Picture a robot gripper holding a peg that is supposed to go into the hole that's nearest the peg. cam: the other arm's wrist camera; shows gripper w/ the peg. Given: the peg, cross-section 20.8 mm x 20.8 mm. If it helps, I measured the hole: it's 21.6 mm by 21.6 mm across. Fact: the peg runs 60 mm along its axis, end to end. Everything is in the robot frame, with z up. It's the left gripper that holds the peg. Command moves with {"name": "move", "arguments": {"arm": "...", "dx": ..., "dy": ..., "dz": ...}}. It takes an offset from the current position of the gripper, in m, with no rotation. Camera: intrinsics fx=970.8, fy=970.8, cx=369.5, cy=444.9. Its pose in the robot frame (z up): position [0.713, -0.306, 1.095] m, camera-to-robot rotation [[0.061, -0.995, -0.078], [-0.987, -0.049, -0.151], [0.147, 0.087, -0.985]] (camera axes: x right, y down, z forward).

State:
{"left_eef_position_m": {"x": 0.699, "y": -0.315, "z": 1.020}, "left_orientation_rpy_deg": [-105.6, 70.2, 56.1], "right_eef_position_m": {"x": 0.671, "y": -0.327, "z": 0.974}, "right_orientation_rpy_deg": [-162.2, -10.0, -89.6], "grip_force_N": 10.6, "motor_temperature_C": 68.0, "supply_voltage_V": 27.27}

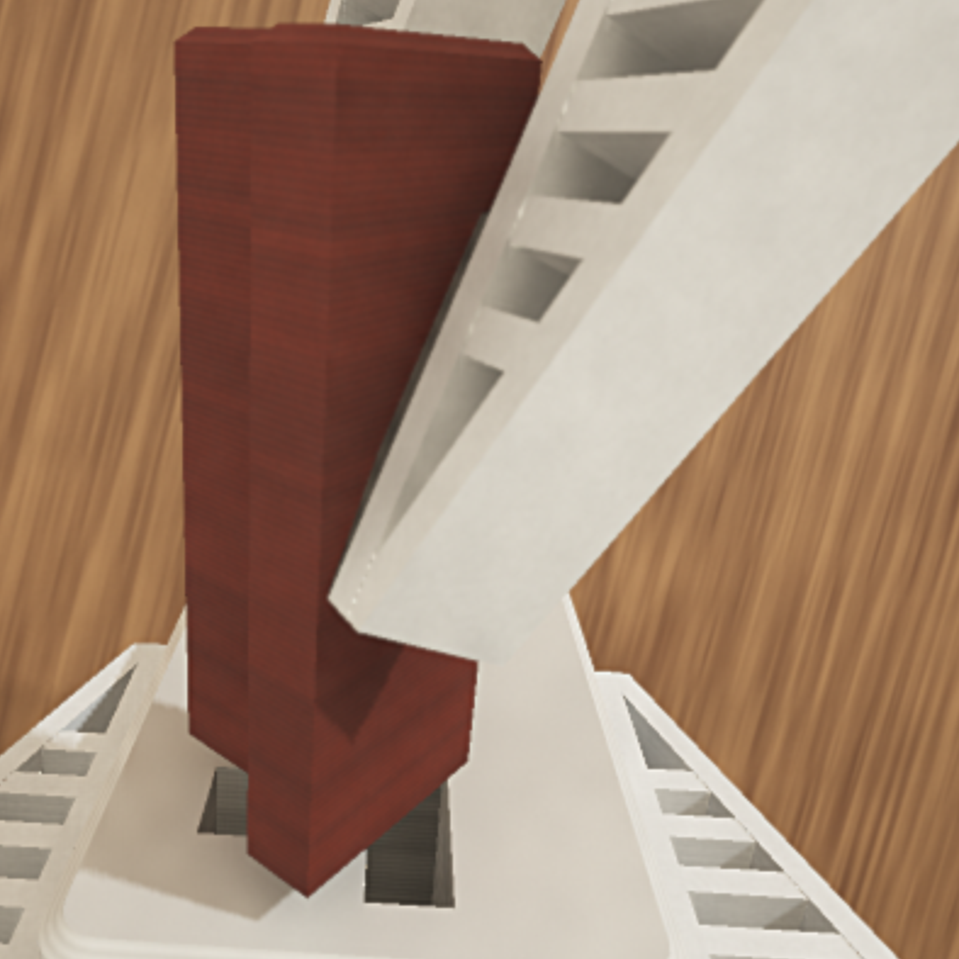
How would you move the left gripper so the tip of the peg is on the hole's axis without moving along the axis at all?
{"name": "move", "arguments": {"arm": "left", "dx": 0.000, "dy": -0.002, "dz": 0.000}}

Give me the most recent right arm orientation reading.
[-162.2, -10.0, -89.6]
